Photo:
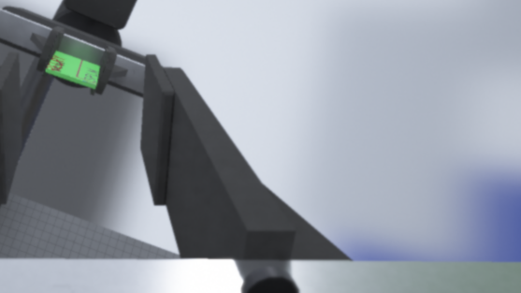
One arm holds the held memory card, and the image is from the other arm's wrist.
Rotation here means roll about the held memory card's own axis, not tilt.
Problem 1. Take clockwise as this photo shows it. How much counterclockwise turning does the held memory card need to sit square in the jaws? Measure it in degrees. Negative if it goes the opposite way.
-1.9
